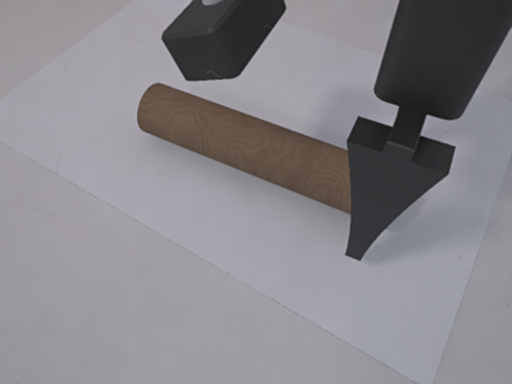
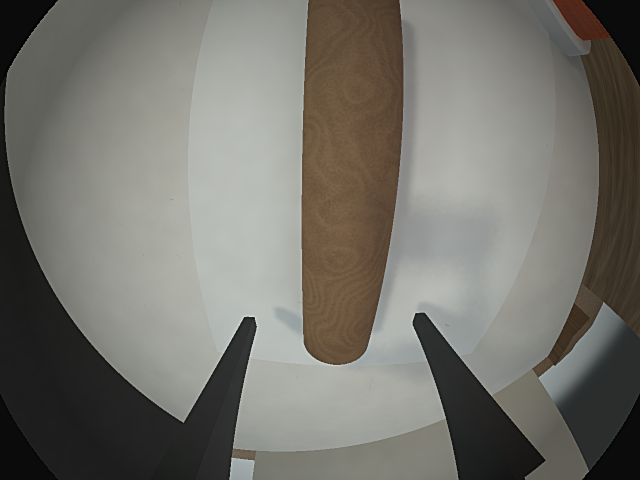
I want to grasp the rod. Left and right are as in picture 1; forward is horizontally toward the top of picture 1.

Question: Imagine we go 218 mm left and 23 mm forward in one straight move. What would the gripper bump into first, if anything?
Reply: The rod
